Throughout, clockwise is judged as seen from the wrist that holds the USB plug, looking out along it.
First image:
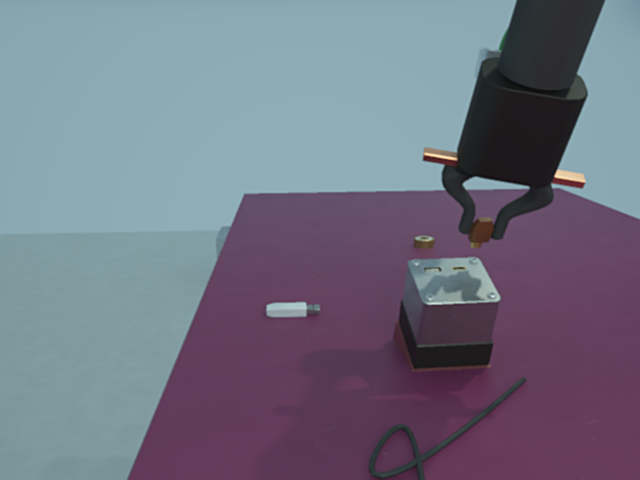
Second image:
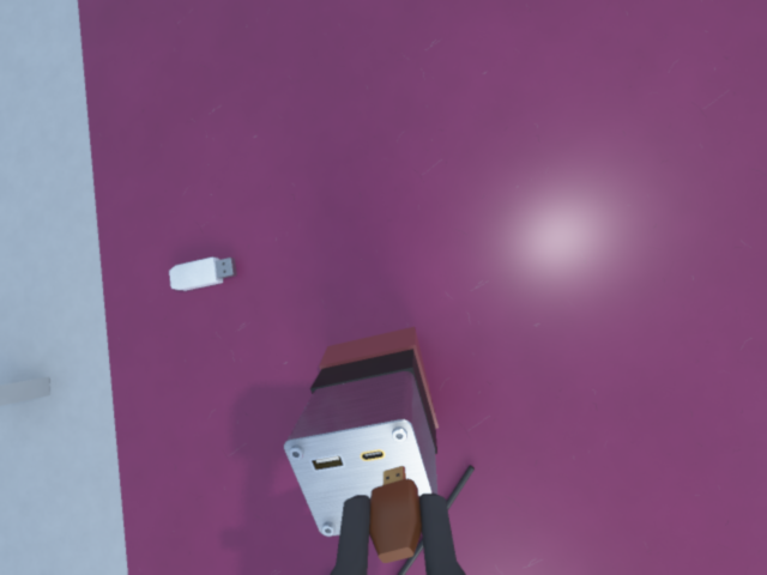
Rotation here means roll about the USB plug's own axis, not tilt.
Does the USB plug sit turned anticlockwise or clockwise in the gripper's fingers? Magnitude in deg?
20° anticlockwise
